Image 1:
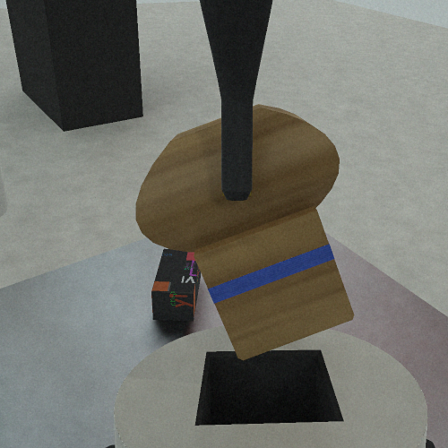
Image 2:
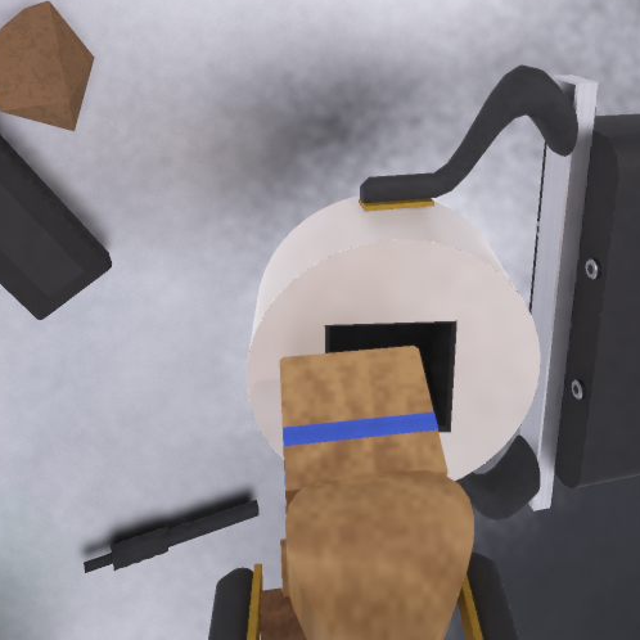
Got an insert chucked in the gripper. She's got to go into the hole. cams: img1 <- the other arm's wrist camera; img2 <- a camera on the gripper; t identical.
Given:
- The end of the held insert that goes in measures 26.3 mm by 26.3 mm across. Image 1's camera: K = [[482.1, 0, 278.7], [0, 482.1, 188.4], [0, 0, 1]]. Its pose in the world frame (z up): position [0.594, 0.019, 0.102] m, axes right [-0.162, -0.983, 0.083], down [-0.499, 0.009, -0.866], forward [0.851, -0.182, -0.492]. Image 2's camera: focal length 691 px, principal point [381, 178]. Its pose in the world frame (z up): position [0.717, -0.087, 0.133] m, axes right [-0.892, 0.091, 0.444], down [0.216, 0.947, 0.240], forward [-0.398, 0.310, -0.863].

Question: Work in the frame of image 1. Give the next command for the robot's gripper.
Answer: Swing the insert's tail end 21° right and 6° farther from the camera, pivoting on its tip. Shift the insert 5.3 mm left and 10.6 mm closer to the camera. Then push it straight in.
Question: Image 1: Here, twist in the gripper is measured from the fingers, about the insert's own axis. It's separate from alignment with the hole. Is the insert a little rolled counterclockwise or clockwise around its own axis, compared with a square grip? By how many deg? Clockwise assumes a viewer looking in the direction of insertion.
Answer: Clockwise, 1°
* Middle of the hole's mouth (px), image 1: [266, 382]
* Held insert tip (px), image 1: [291, 312]
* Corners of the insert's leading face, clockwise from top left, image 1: [242, 306], [330, 273], [352, 319], [243, 360]
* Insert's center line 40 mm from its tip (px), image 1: [230, 157]
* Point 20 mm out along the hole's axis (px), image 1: [268, 295]
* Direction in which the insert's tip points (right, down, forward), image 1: [0.34, 0.91, 0.24]
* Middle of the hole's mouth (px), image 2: [390, 380]
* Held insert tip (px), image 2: [347, 390]
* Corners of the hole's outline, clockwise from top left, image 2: [329, 329], [452, 325], [446, 428], [330, 434]
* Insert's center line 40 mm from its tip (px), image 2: [376, 609]
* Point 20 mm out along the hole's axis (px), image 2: [401, 440]
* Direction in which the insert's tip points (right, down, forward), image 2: [-0.15, -0.62, 0.77]
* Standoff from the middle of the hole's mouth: 11.8 mm
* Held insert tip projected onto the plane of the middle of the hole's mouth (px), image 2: [344, 357]
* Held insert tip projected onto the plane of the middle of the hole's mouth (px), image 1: [290, 358]
